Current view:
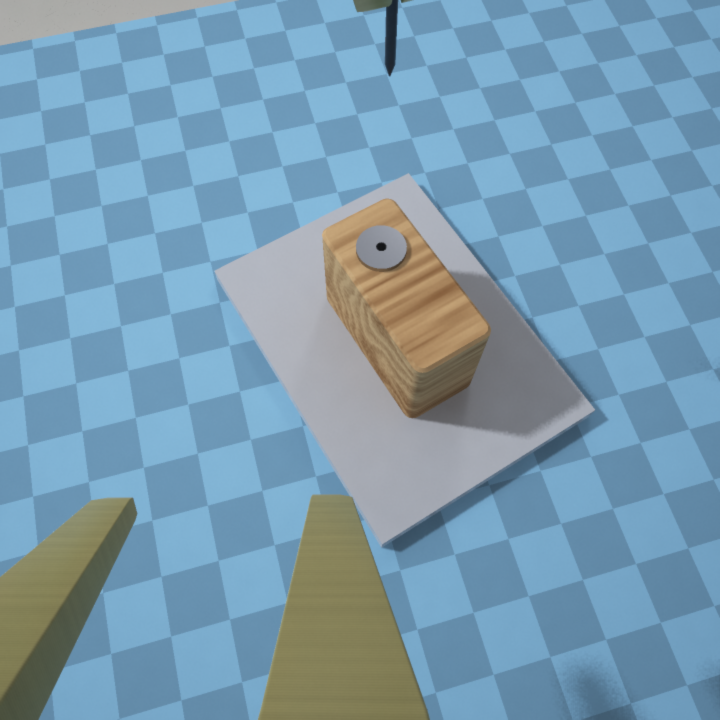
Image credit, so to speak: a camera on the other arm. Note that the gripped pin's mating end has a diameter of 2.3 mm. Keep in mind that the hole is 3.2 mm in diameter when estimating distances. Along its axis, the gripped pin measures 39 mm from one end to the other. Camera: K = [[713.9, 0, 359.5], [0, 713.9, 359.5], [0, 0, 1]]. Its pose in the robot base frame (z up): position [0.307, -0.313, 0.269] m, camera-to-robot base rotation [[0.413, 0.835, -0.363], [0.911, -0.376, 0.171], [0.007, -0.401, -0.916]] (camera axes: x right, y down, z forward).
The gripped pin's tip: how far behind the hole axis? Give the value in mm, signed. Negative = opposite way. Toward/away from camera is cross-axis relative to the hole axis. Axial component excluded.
-2
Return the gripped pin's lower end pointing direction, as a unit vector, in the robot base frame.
[0.02, 0.01, -1.00]
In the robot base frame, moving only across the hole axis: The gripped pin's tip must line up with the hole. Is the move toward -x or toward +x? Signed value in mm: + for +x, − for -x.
-2
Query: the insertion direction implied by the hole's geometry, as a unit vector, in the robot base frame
[0.00, 0.00, -1.00]
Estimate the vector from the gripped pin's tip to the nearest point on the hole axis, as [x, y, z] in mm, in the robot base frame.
[-1.8, 1.5, 0.0]
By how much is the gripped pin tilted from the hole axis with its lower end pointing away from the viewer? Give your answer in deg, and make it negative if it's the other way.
-1
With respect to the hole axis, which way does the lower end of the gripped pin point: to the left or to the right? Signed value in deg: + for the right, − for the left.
1
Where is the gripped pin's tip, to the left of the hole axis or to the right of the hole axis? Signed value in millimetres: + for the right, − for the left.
-1
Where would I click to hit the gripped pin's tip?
x=389, y=76
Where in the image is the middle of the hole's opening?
x=381, y=246
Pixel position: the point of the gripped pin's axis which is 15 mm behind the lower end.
x=391, y=15
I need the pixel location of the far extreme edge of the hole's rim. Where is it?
x=381, y=242
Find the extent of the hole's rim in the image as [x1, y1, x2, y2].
[376, 242, 386, 251]
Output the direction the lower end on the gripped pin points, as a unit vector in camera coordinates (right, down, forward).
[0.01, 0.41, 0.91]
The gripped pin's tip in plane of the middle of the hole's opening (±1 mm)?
No
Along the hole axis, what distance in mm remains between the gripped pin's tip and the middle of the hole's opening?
70 mm
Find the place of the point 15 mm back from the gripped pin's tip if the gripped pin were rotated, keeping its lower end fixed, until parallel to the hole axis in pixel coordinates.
x=393, y=16
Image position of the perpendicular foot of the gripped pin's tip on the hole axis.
x=392, y=68
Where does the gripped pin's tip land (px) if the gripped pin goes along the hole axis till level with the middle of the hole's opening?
x=379, y=253
